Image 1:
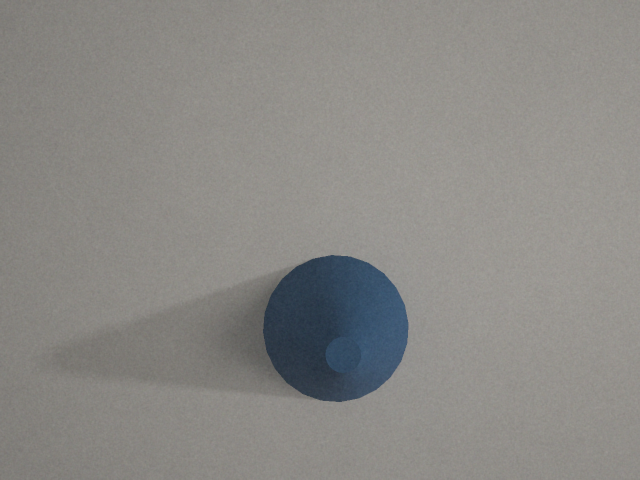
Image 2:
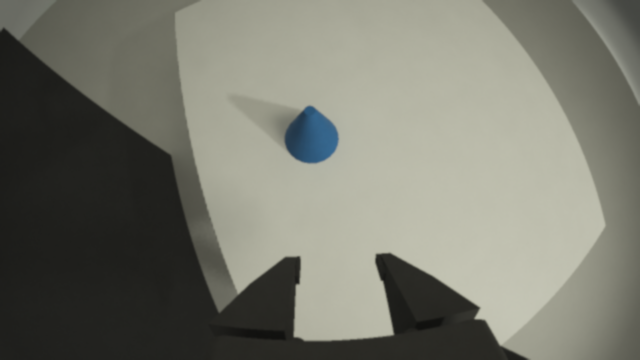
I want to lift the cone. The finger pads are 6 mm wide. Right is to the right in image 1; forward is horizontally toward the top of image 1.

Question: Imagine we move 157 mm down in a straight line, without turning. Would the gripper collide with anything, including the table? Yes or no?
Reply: No
